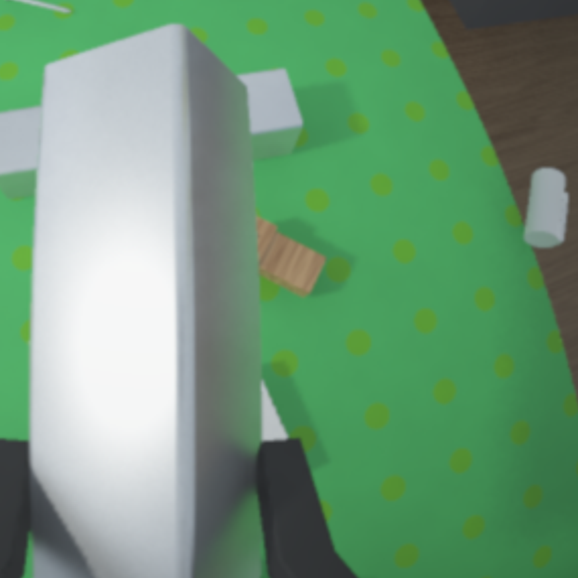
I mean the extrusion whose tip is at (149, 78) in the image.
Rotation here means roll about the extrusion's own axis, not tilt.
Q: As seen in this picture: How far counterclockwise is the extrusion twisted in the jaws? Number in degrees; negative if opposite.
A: 32
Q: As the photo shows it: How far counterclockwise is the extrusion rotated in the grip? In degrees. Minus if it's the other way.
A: 32
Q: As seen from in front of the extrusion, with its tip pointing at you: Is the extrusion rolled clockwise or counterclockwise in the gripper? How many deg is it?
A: 32° clockwise
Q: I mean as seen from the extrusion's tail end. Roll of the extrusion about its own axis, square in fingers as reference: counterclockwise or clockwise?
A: counterclockwise
